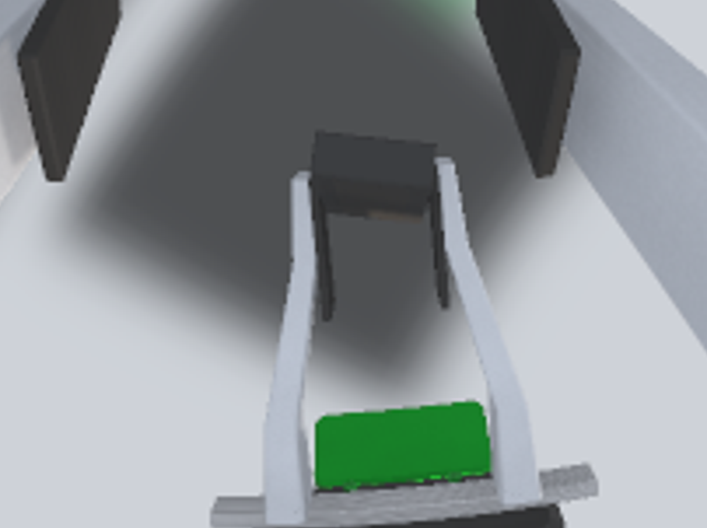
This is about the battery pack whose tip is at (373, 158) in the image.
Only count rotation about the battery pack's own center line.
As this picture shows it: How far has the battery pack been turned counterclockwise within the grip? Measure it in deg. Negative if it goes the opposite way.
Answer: -12.4
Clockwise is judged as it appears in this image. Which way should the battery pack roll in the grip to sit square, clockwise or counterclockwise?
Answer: counterclockwise
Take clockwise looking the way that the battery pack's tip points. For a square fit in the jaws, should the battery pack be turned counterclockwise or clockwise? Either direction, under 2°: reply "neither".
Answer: clockwise
